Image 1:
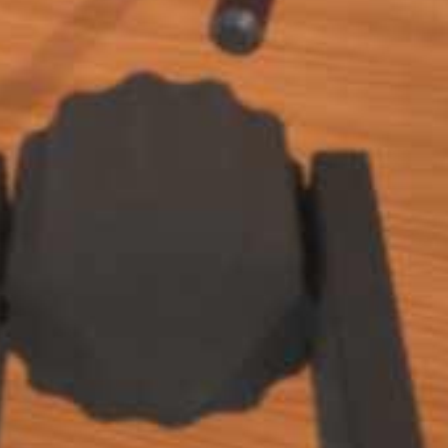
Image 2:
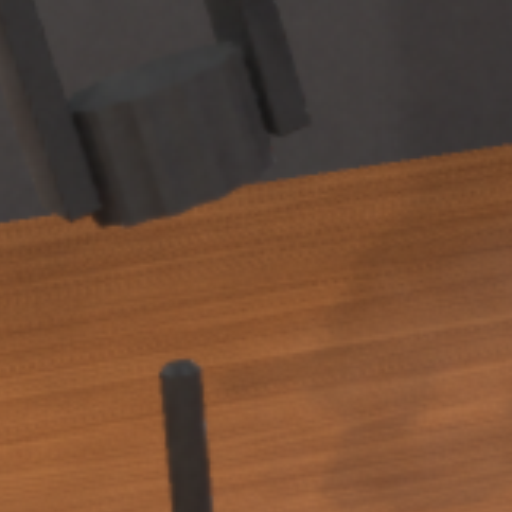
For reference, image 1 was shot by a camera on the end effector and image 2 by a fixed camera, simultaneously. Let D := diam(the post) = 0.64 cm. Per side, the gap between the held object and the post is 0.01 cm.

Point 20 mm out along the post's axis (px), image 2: (168, 231)
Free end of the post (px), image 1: (233, 39)
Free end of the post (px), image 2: (179, 362)
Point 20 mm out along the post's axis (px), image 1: (197, 156)

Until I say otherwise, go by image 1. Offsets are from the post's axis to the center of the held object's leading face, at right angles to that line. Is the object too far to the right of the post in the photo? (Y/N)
N
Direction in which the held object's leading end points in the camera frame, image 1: [0.00, -0.58, 0.82]
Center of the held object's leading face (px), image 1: (158, 185)
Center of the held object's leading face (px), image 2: (183, 190)
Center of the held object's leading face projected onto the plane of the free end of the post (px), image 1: (210, 31)
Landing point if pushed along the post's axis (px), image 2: (197, 360)
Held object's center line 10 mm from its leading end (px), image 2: (162, 126)

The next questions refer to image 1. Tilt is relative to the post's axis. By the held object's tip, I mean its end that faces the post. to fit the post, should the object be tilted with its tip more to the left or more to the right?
right

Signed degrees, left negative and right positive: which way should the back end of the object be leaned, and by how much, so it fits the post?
-12.8°
